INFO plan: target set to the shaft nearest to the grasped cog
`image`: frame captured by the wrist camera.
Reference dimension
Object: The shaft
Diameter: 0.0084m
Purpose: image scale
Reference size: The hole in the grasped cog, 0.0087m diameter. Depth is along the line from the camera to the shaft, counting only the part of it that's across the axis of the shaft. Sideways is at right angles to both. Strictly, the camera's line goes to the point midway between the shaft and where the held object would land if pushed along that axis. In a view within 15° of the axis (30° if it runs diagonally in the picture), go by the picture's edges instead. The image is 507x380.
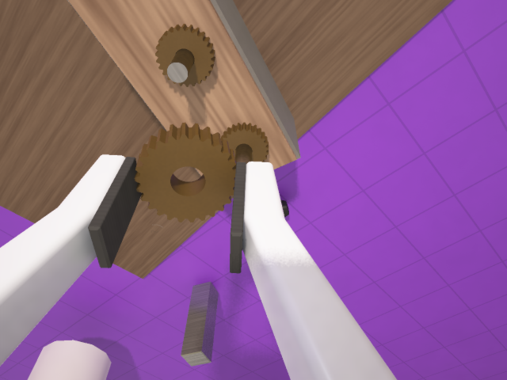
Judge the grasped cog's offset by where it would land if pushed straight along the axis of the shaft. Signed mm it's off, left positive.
-14 mm
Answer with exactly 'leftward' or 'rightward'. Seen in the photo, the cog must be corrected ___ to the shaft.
leftward
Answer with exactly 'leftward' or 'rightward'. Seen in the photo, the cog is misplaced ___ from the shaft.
rightward
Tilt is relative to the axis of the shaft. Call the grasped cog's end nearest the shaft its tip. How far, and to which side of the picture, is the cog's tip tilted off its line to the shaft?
6° to the left
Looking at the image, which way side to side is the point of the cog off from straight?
Left
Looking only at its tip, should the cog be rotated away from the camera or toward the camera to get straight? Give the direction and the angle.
Toward the camera, 8°
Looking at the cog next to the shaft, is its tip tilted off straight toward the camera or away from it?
Its tip is tilted off away from the camera.
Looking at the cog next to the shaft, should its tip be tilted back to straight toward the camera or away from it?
Its tip should be tilted back toward the camera.
